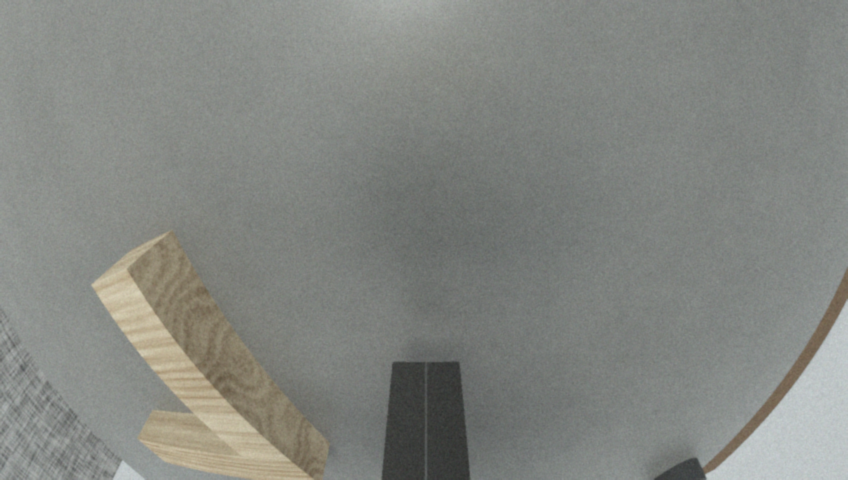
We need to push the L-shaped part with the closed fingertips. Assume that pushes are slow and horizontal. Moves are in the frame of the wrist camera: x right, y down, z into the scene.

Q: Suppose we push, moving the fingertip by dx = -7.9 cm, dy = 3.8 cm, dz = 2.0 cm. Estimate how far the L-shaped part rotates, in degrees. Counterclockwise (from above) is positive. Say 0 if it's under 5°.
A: 0
